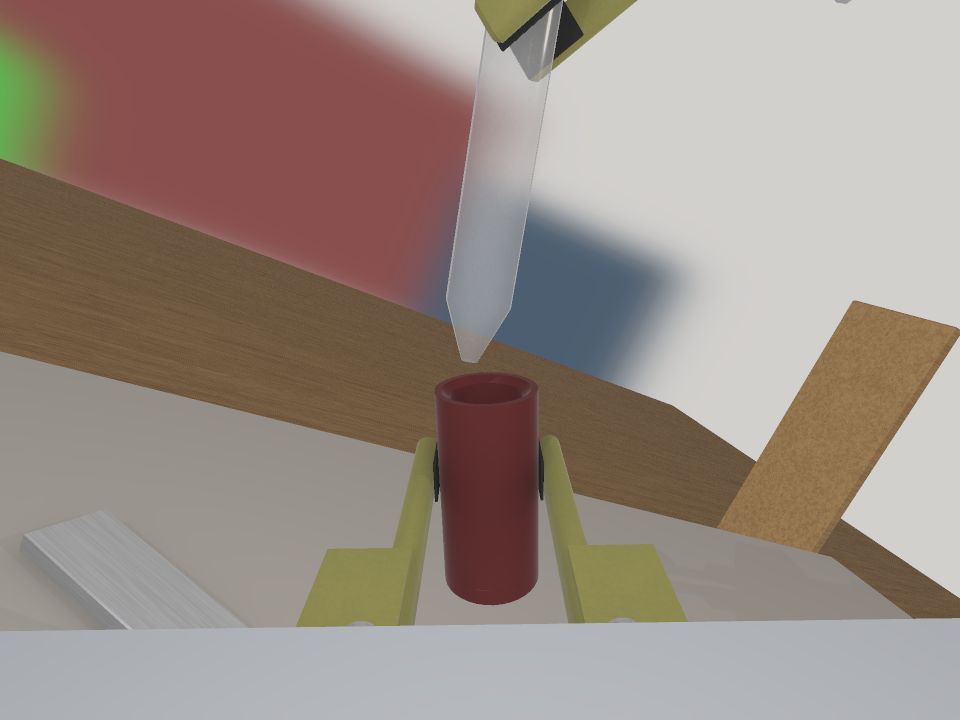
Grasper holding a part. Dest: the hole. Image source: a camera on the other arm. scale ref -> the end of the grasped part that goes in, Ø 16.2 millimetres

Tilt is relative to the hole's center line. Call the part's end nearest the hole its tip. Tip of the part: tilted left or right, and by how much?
Left by 10.9°
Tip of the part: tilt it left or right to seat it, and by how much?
Right by 10.9°
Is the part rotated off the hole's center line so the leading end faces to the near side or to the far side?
Near side
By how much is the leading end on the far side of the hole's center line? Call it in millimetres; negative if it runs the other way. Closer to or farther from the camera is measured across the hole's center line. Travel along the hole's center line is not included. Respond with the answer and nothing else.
+6.2
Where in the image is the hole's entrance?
(486, 387)
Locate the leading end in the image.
(469, 360)
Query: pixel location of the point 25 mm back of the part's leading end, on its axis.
(485, 260)
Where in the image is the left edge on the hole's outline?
(448, 389)
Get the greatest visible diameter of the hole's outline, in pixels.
75 px
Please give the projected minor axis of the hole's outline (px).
25 px
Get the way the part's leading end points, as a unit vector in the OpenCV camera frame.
[-0.16, 0.97, 0.19]
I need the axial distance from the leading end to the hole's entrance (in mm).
5.2 mm
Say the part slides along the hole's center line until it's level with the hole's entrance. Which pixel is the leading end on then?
(470, 380)
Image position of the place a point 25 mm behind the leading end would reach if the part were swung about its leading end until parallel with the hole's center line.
(465, 259)
